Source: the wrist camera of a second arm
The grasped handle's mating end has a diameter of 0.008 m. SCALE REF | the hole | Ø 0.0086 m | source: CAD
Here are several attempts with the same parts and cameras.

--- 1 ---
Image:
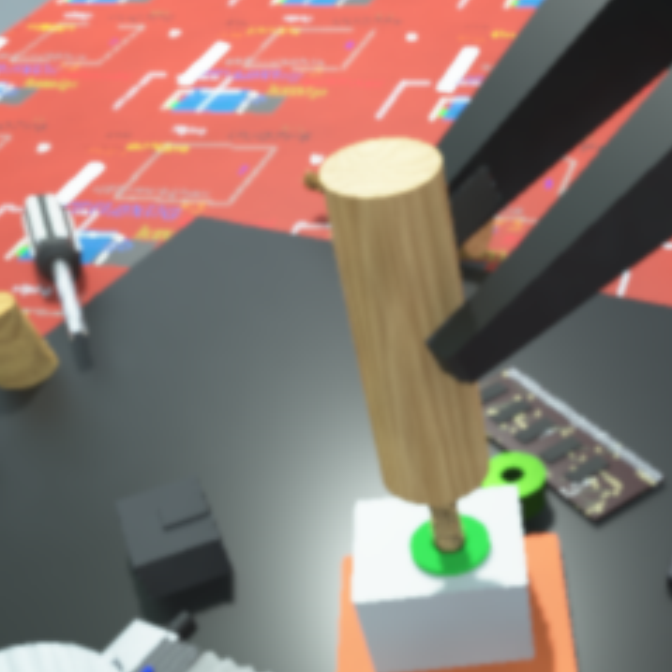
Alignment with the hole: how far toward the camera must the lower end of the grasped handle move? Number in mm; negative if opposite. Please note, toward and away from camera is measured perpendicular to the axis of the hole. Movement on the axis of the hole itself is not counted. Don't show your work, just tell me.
0.0

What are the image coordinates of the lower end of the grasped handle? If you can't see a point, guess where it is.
[449, 540]

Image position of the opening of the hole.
[449, 540]

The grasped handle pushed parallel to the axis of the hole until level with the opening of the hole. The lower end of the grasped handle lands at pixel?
[449, 540]

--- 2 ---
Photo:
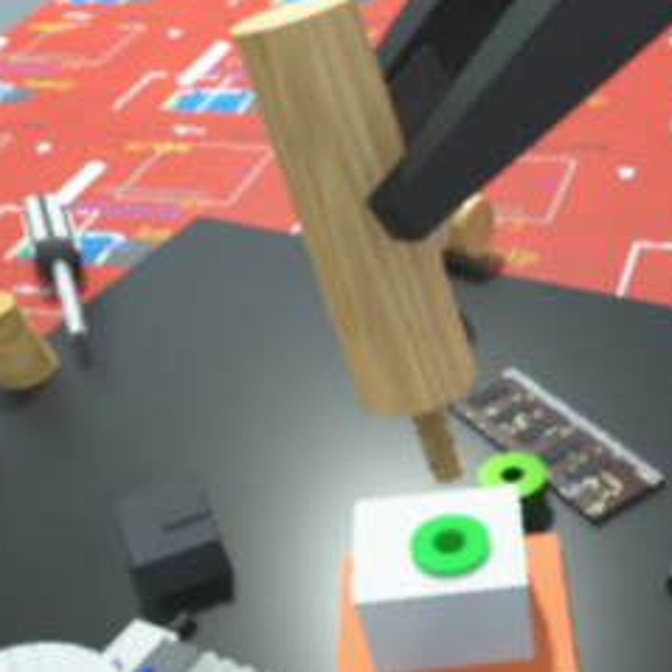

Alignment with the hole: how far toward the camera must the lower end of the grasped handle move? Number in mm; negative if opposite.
-4.6

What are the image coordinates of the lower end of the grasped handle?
[449, 476]

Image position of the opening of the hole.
[449, 540]

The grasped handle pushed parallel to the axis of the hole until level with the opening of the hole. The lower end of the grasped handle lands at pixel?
[462, 551]

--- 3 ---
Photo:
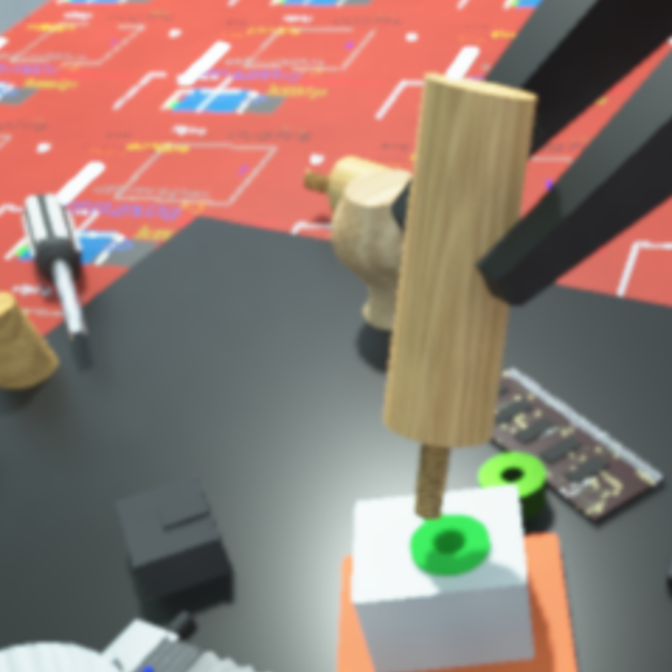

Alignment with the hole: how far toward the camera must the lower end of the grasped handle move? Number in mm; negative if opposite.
2.2

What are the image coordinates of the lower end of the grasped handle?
[427, 514]

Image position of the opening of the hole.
[449, 540]

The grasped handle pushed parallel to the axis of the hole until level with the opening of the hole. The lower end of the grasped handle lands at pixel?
[432, 538]

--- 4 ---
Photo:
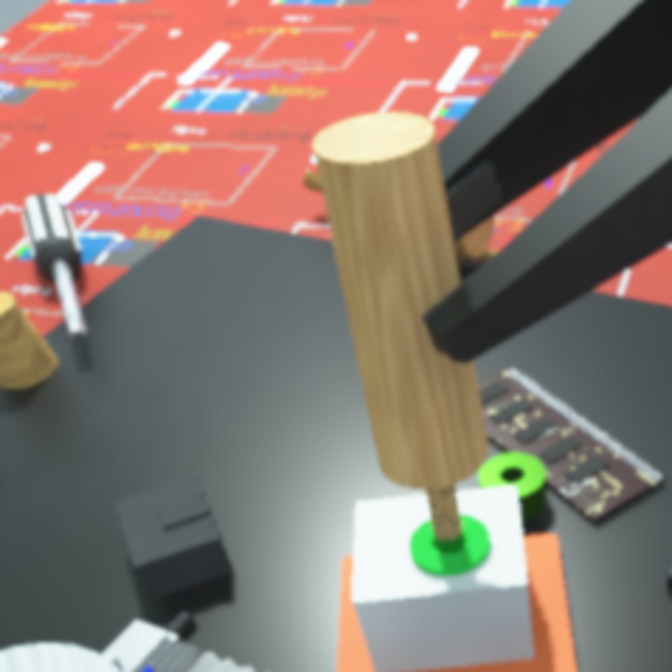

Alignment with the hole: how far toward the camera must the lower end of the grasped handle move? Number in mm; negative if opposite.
0.1

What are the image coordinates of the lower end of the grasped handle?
[448, 530]

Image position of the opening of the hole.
[449, 540]

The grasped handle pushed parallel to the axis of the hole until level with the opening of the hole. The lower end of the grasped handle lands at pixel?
[449, 540]

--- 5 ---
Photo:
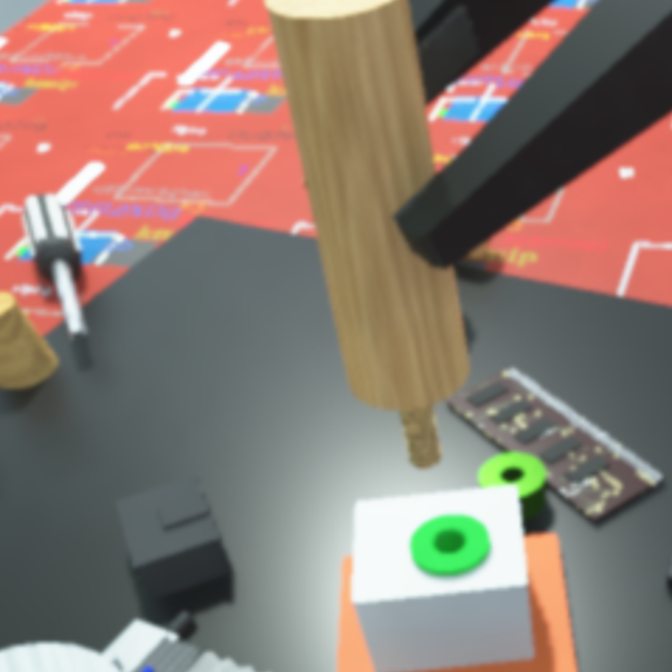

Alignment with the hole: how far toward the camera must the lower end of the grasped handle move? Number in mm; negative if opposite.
-1.2

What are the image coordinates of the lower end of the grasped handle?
[425, 459]

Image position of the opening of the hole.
[449, 540]

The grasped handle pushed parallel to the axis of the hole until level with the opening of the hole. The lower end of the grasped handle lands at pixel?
[442, 545]

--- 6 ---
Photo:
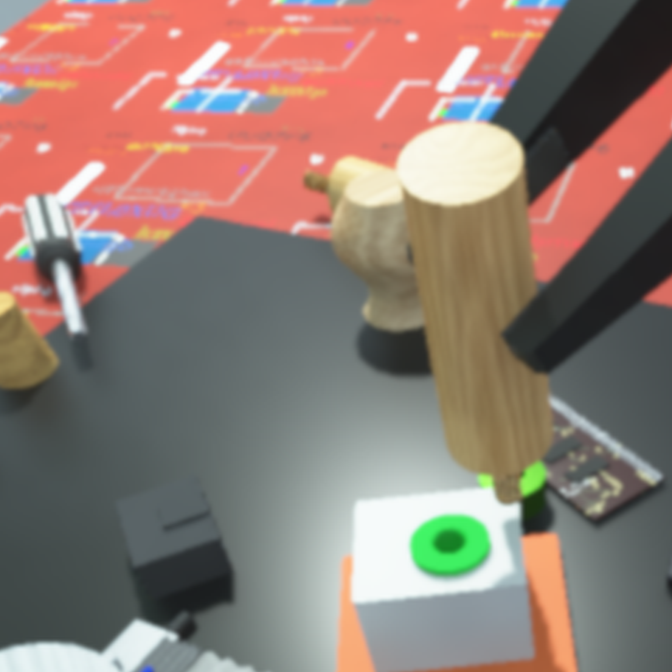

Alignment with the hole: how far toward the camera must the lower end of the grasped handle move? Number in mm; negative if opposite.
10.6

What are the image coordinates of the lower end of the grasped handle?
[508, 495]

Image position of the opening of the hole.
[449, 540]

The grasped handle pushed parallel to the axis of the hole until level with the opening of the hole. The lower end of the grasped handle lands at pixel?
[509, 504]
